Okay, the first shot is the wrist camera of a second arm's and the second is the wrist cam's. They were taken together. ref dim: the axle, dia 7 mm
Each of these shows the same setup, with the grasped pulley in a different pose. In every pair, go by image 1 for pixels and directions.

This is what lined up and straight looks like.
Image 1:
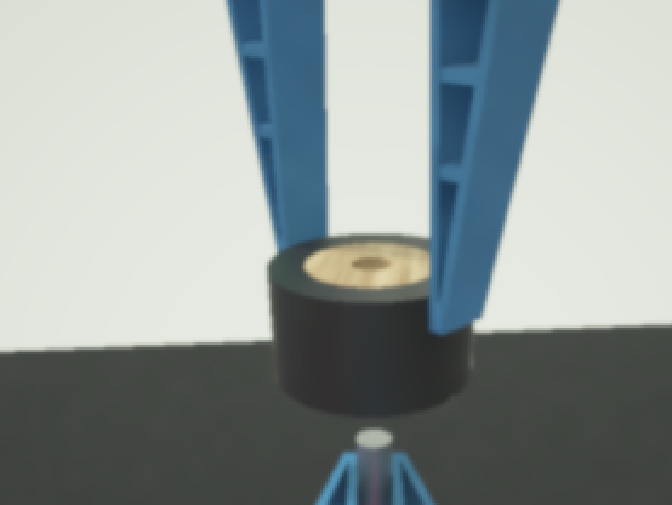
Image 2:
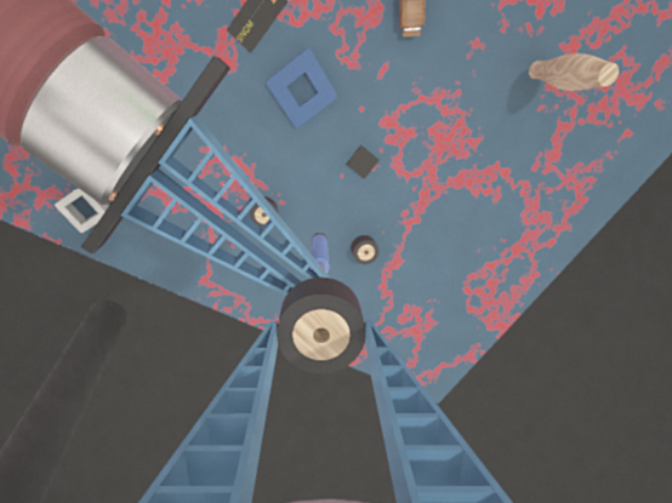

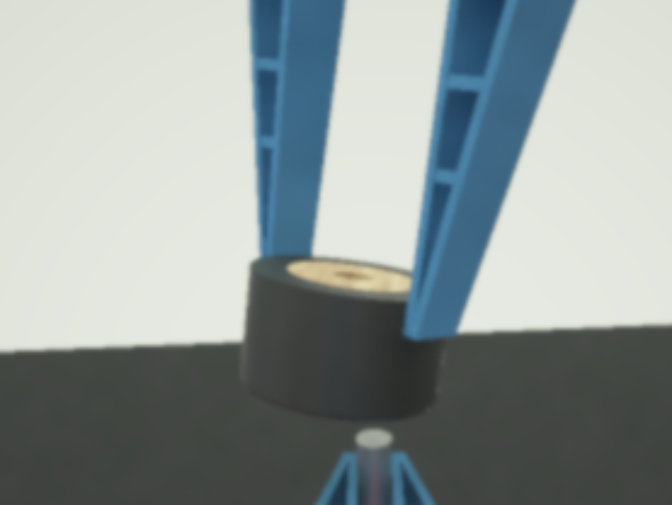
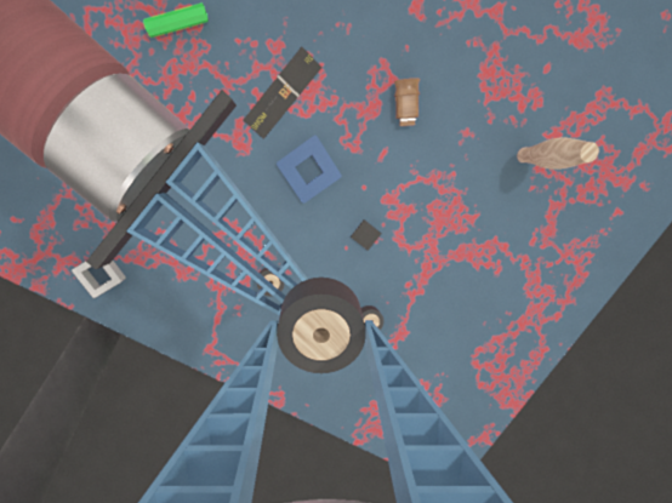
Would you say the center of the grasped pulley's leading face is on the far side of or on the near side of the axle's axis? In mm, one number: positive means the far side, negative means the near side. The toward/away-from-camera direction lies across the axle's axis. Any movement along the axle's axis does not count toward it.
-2.0

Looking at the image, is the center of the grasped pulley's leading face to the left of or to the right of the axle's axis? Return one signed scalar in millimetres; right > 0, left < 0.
-6.5

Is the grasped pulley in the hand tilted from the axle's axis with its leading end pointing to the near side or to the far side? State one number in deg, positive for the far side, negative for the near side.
-10
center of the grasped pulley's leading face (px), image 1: (338, 387)
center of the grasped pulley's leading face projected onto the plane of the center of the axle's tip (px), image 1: (340, 444)
